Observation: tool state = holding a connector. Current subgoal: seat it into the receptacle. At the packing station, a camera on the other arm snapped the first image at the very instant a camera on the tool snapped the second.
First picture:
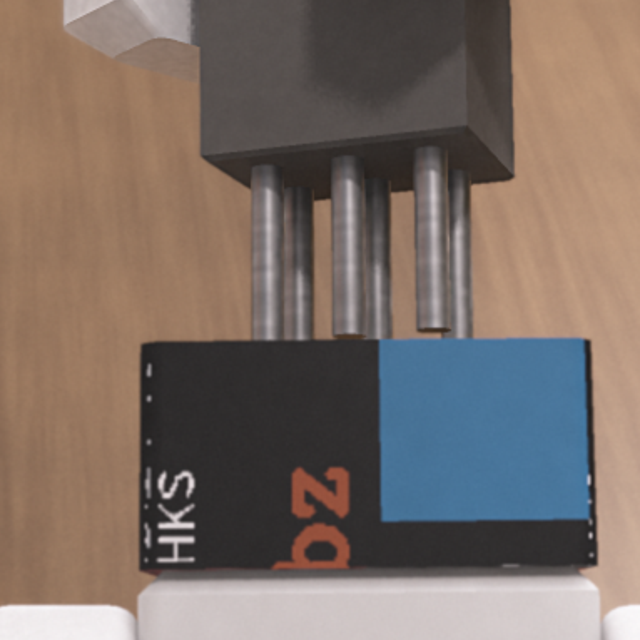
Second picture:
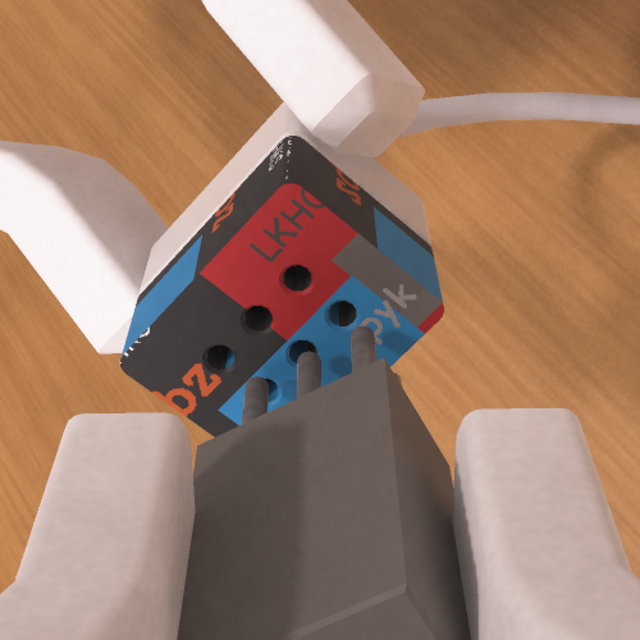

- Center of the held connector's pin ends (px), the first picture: x=363, y=343
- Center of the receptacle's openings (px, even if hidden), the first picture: x=364, y=368
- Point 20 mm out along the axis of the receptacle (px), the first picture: x=360, y=26
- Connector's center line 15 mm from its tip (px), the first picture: x=360, y=99
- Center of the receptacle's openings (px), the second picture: x=280, y=337
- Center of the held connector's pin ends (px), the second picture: x=323, y=384
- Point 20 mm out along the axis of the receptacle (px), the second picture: x=273, y=472
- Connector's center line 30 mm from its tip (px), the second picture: x=326, y=625
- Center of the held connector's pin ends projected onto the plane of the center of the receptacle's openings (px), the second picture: x=323, y=371
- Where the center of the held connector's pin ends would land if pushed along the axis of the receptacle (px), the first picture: x=364, y=381
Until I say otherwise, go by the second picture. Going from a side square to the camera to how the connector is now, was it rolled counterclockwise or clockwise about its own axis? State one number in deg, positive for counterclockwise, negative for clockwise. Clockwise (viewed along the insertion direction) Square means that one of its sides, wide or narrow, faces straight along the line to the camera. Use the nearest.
28.0
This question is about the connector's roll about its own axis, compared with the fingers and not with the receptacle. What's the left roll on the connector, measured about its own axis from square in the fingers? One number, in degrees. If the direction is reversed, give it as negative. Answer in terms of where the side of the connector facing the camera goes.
28.1
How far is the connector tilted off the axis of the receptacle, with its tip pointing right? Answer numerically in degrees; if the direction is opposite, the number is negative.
0.0
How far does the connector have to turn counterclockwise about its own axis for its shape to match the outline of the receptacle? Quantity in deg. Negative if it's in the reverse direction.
19.9
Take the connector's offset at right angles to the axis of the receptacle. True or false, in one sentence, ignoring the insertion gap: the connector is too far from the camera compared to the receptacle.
True, it is too far from the camera.
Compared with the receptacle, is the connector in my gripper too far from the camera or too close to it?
It's too far from the camera.
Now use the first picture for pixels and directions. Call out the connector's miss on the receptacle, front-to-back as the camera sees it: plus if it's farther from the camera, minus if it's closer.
+5.0 mm
